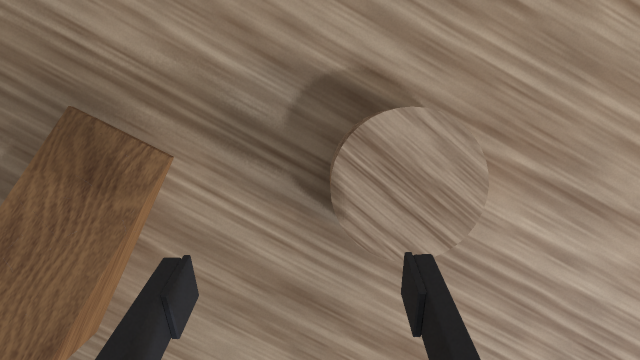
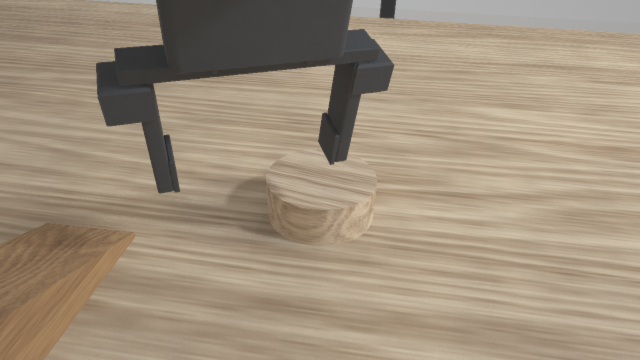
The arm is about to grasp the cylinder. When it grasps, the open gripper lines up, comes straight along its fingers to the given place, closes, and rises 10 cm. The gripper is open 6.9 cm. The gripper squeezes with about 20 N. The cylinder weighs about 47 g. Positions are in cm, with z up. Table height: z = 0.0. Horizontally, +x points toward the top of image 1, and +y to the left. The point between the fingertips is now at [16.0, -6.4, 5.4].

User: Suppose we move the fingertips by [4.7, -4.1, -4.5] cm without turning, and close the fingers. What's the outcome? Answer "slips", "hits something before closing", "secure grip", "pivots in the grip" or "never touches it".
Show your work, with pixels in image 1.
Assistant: Open fingertips: [319, 129] and [478, 126]
Their height above the table: 0.9 cm
Way in: clear.
The fingers overlap it by 1.8 cm from their tips.
Width at the pads: 5.9 cm
Once gripped, the pads press on it about 25° from head-on.
Weight: about 47 g
Center of mass: [402, 181]
The pads can hold that.
Answer: secure grip
